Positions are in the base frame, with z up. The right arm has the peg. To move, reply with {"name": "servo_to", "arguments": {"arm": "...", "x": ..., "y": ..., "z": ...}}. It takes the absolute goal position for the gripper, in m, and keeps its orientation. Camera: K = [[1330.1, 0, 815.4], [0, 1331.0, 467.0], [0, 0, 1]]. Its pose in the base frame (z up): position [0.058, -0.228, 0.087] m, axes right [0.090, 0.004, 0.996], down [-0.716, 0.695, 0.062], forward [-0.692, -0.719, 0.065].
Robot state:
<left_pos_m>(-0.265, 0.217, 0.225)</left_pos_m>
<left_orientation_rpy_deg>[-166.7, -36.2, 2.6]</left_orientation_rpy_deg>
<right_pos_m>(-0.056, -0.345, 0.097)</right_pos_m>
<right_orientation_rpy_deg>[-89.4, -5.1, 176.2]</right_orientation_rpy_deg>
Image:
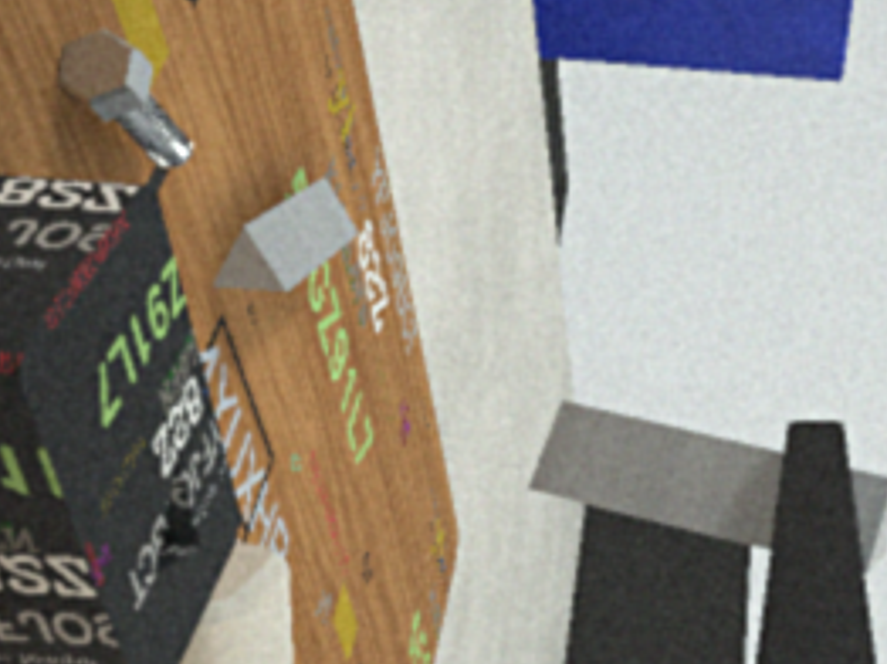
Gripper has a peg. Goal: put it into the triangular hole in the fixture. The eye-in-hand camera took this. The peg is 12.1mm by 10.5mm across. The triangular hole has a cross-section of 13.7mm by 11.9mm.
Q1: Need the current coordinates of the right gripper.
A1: (-0.056, -0.345, 0.097)
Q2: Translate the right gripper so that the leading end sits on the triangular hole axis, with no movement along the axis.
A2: {"name": "servo_to", "arguments": {"arm": "right", "x": -0.061, "y": -0.334, "z": 0.097}}
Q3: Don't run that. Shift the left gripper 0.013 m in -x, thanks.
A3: {"name": "servo_to", "arguments": {"arm": "left", "x": -0.278, "y": 0.217, "z": 0.225}}
